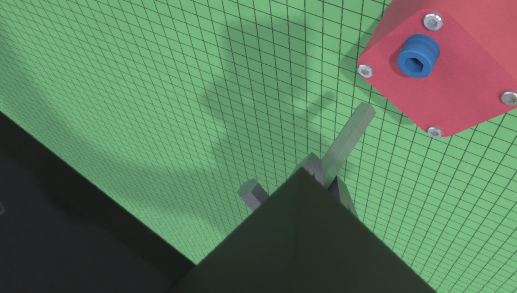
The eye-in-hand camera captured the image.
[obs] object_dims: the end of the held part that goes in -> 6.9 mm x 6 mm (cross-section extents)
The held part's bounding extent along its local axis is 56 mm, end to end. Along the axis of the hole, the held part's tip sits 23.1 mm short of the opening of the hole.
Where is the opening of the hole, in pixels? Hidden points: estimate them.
(413, 65)
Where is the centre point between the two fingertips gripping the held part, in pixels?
(321, 175)
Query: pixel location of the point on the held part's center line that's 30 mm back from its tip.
(323, 175)
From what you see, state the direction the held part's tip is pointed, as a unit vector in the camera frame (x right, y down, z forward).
[0.48, -0.75, 0.45]
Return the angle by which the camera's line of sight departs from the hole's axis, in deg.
47.5 degrees
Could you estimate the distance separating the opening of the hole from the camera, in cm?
18.5 cm
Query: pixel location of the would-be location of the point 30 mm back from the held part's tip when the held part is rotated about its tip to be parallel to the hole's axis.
(328, 181)
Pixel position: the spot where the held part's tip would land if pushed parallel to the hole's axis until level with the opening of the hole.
(393, 59)
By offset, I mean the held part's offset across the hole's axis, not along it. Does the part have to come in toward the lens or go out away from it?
in
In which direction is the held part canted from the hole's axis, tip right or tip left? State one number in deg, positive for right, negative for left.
3.9
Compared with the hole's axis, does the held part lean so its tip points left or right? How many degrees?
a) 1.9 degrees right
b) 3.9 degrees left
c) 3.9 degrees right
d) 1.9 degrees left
c
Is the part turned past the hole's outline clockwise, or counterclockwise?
clockwise
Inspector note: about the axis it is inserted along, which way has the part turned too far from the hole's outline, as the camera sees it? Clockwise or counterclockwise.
clockwise
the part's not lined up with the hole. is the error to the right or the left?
to the left
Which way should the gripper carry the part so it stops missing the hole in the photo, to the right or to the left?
It should carry it to the right.
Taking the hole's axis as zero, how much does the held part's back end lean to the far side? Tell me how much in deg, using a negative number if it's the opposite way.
-3.6
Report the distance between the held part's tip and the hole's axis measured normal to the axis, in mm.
7.2 mm
